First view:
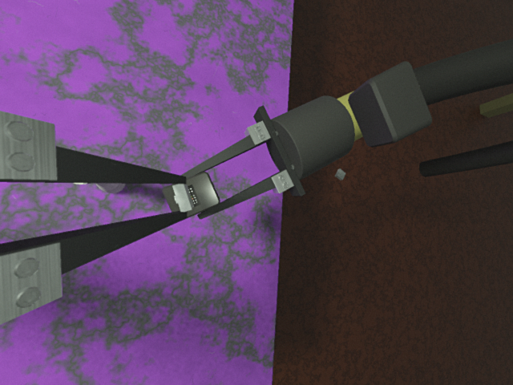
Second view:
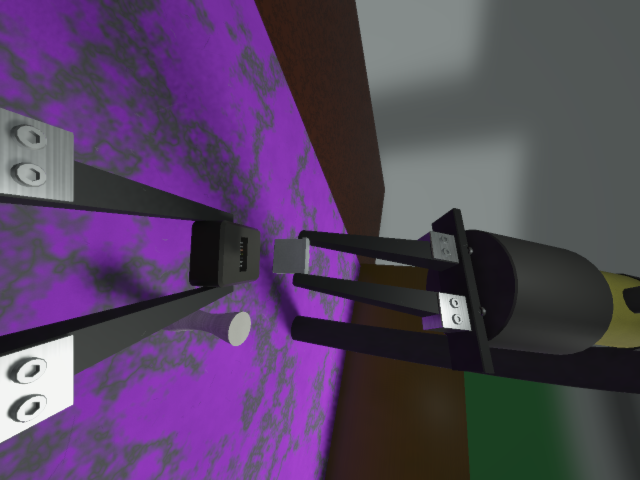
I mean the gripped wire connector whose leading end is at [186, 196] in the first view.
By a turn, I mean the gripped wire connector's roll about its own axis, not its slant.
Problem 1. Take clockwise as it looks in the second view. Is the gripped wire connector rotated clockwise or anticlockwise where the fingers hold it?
Anticlockwise
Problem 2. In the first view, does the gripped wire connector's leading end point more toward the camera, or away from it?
Away
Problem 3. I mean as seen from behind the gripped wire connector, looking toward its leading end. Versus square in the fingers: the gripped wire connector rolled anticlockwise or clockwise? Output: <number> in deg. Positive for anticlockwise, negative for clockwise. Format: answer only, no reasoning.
16
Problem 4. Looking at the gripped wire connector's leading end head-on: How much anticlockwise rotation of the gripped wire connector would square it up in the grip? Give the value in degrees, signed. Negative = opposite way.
16
